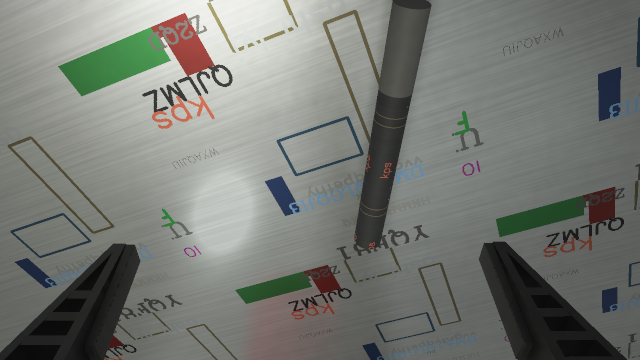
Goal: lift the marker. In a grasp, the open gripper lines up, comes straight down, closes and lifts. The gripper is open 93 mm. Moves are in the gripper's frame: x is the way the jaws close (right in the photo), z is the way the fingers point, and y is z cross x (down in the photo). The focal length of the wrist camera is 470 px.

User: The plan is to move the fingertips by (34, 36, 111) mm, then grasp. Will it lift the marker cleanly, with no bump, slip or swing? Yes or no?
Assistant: Yes
